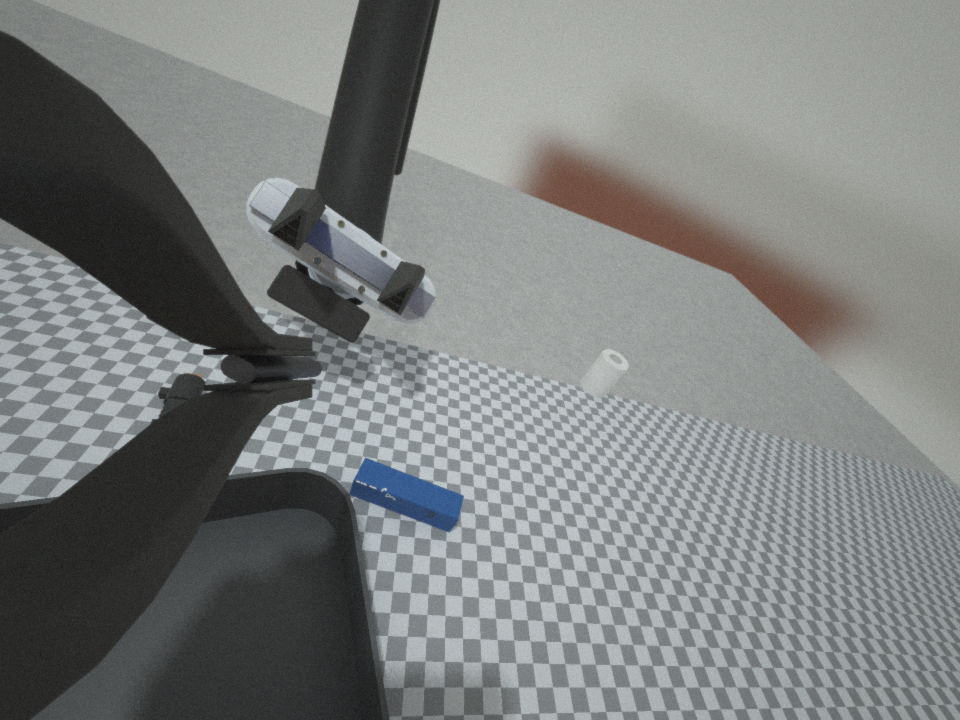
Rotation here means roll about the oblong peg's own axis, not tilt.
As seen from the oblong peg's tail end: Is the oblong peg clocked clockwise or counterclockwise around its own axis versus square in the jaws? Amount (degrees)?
27° clockwise

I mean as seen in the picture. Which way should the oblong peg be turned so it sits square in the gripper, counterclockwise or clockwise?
counterclockwise
